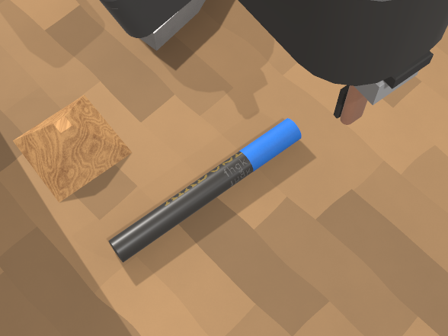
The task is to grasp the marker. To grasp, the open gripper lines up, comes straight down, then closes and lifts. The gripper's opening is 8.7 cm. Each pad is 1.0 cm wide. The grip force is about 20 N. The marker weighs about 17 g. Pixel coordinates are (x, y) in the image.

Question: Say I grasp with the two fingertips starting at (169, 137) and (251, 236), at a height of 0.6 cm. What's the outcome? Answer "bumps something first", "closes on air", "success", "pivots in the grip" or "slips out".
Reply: success
